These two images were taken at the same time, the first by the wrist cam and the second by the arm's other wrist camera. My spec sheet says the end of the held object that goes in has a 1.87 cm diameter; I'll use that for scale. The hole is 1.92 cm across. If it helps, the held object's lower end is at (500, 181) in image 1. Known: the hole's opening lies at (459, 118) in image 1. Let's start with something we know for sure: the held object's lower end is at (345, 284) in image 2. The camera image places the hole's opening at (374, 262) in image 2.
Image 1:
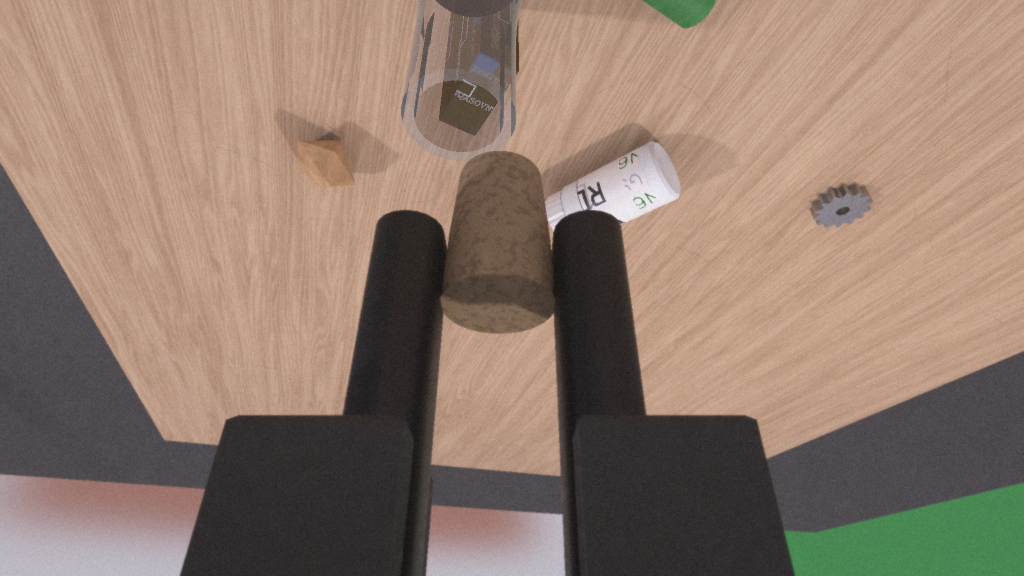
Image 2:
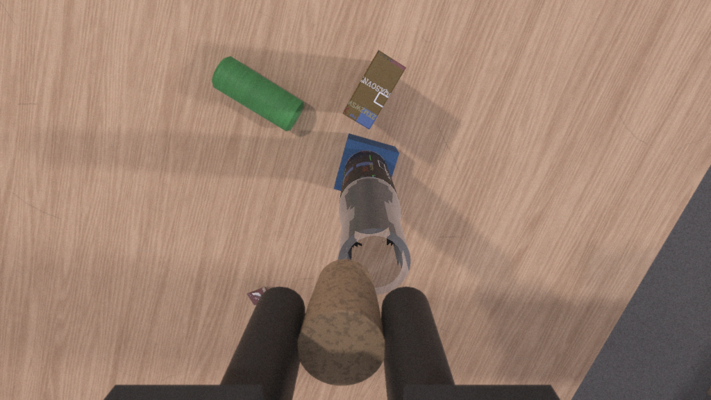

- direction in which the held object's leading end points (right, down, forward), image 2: [0.00, -0.28, 0.96]
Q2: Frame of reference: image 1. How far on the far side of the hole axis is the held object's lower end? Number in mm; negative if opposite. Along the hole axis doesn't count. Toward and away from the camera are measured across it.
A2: 0
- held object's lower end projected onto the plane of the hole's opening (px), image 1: (501, 123)
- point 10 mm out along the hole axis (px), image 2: (375, 276)
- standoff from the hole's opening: 17 mm
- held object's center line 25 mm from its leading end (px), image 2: (342, 337)
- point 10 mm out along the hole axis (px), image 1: (456, 151)
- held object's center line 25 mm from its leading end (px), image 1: (498, 285)
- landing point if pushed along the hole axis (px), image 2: (347, 259)
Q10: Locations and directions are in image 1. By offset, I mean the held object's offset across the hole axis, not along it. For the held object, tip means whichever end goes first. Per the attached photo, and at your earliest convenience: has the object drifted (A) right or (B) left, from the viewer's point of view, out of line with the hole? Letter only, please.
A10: A
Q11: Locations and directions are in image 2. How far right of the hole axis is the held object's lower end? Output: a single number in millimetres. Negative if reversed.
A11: -9
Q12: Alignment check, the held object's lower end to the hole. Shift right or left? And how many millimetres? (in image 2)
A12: right, 9 mm
